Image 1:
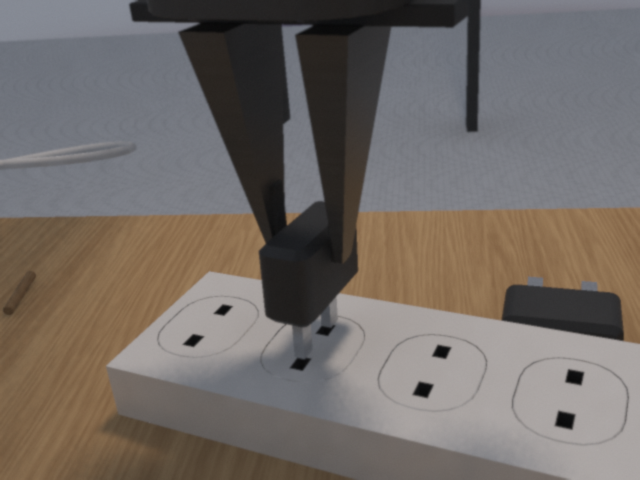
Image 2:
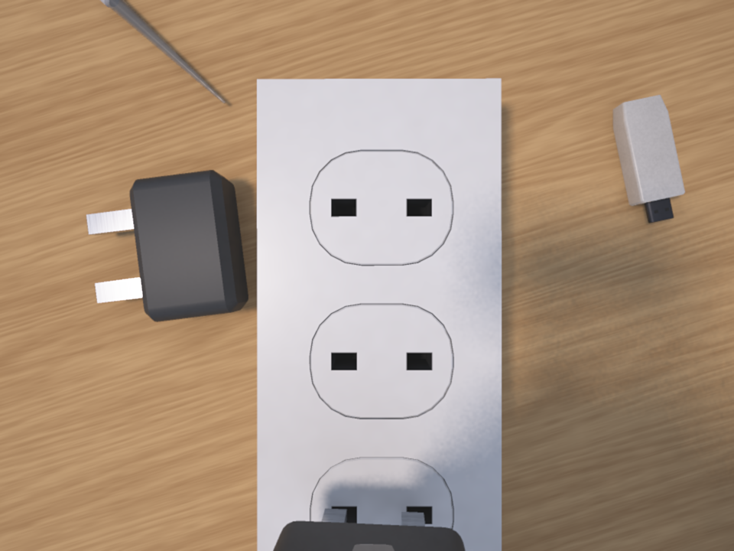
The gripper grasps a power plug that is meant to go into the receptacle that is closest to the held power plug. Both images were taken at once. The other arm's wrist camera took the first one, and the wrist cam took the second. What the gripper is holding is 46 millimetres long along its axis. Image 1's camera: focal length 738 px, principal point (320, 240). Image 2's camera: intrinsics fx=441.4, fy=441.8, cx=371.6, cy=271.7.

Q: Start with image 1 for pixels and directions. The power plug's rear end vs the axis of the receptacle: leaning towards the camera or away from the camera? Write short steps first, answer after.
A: Tip at (317, 338)
30 mm back along its center line: (312, 265)
If it were straight, that would be at (310, 267)
The difference has a component of 1.6 px away from the camera
At about 1.41 px/mm, that's 1.6 / 1.41 = 1.1 mm
Its rear end leans asin(1.1 / 30) = 2° that way, so its tip points towards the camera
Final answer: away
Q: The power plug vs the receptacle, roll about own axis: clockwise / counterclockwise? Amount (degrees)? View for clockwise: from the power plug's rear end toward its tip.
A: 1° clockwise
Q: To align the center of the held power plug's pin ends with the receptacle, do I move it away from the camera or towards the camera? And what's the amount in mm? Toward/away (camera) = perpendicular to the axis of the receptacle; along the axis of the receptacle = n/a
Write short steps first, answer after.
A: Image 1: tip at (317, 338), receptacle at (313, 345)
Image 2: tip at (373, 516), receptacle at (381, 515)
Let g be the gap along the axis, d the offset away from image 1's camera, and s the offset to the right in image 1
s ≈ 1.6 mm
In image 1 it looks 2.5 mm out along the axis: 0.81 g + 0.58 d = 2.5
In image 2 it looks -2.3 mm across the axis (right is positive): -0.9 d - 0.43 s = -2.3
Solving: g = 1.8 mm, d = 1.8 mm
Final answer: 1.8 mm towards
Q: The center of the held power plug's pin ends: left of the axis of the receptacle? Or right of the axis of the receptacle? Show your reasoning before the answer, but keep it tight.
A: Tip at (317, 338), receptacle at (313, 345)
Gap along the axis ≈ 1.9 mm
Pushed straight in, it lands at (317, 342)
Its miss has a component of 4.4 px right
Scale that way ≈ 2.73 px/mm
Offset = 4.4 / 2.73 = 1.6 mm
Final answer: right
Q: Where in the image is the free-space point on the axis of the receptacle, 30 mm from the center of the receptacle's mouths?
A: (306, 275)
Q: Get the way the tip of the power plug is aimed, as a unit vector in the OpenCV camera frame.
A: [0.06, 0.90, 0.42]
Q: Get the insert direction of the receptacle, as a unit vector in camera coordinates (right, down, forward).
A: [0.08, 0.89, 0.46]
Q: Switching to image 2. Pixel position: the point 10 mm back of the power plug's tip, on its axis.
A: (372, 537)
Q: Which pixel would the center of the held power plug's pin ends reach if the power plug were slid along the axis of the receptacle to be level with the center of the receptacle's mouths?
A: (373, 513)
